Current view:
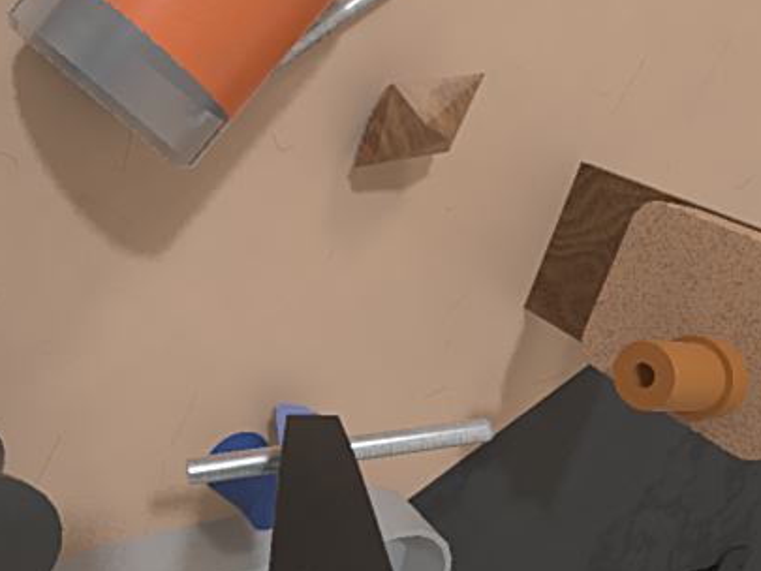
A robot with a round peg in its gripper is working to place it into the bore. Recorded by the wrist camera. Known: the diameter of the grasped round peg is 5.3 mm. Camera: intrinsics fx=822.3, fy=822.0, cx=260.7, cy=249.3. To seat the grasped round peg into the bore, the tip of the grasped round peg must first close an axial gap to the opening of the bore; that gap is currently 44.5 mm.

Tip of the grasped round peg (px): (492, 428)
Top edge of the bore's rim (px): (642, 362)
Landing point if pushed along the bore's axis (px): (618, 425)
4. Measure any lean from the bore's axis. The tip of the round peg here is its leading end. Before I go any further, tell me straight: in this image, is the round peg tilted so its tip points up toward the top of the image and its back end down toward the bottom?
Yes
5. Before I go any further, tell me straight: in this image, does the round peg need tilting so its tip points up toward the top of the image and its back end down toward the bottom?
No
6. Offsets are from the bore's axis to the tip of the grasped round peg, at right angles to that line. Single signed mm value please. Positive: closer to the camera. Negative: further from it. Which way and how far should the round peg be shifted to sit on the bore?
8.1
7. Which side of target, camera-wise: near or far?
Far.
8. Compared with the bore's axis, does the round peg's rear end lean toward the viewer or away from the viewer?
Away
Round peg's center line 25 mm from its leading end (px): (388, 443)
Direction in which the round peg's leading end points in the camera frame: [0.97, -0.07, 0.24]
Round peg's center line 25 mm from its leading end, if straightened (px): (407, 430)
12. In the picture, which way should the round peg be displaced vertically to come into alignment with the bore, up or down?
Up
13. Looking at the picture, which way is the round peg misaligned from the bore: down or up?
Down
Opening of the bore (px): (643, 375)
